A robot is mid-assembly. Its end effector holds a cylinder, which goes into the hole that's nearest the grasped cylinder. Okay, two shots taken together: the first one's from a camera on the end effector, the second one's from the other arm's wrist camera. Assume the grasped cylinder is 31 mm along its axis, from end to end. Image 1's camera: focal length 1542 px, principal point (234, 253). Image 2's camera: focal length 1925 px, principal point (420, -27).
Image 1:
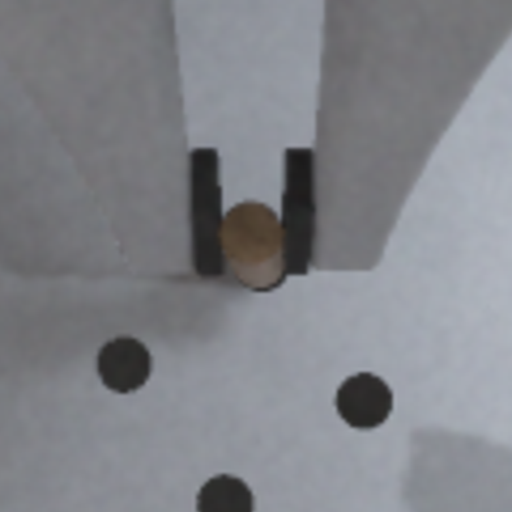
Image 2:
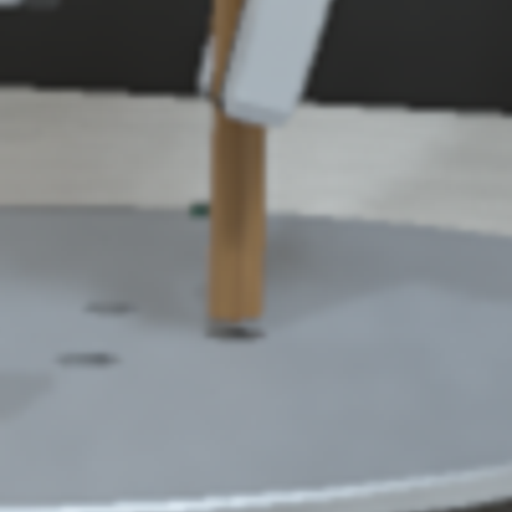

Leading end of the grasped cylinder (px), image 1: (258, 262)
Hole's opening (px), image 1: (261, 263)
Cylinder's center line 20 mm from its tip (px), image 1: (253, 244)
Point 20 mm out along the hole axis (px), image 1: (260, 245)
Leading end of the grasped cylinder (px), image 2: (235, 317)
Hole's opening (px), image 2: (235, 334)
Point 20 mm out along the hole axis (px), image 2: (241, 108)
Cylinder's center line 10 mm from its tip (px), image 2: (237, 203)
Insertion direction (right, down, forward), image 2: [-0.03, 1.00, 0.00]
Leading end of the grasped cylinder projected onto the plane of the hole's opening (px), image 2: (234, 333)
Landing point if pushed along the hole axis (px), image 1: (258, 264)
